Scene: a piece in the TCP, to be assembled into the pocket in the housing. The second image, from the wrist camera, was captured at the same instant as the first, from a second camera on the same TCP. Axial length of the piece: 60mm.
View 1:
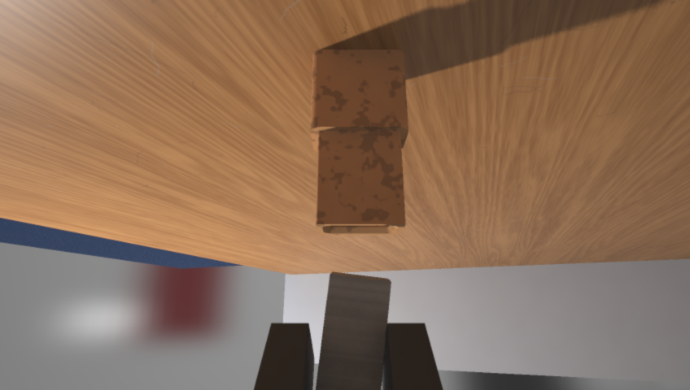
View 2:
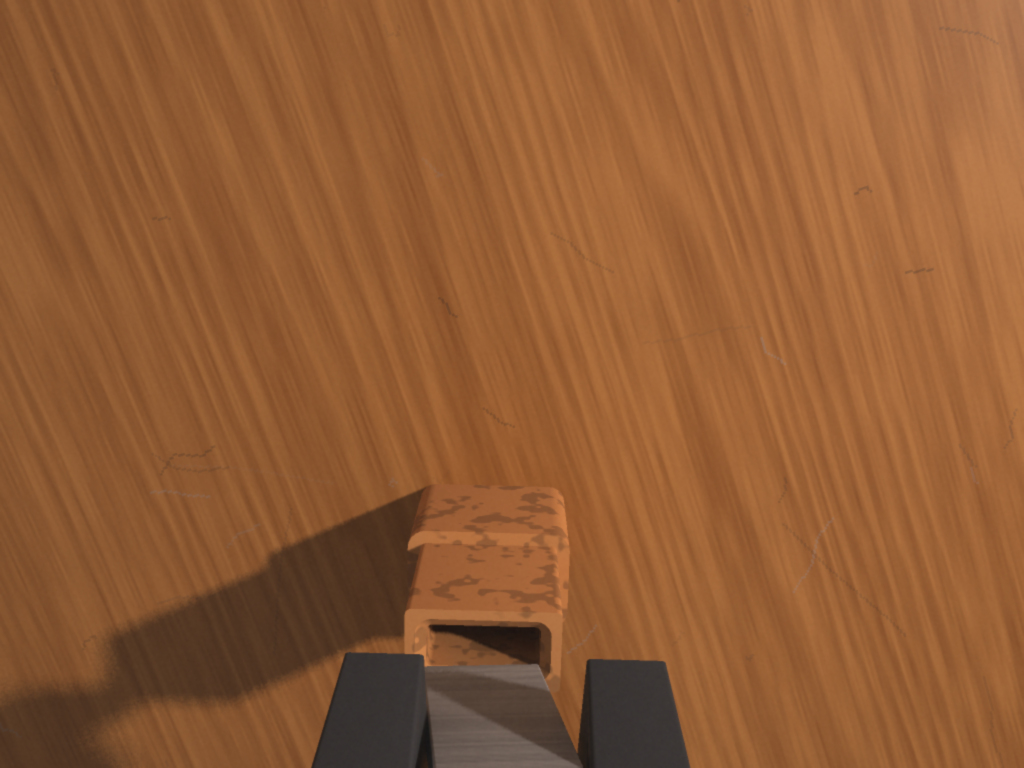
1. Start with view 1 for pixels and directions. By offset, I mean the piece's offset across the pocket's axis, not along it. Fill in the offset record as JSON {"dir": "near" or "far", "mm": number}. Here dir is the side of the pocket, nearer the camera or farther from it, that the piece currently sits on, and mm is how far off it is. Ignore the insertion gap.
{"dir": "far", "mm": 1}
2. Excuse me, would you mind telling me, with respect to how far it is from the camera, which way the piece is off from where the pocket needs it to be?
Too far from the camera
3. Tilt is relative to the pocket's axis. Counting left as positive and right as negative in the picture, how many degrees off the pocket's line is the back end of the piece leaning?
7°
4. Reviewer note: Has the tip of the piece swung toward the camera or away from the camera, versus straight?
The tip has swung 9° toward the camera.
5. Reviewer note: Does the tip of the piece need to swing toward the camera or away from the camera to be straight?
The tip needs to swing 9° away from the camera.
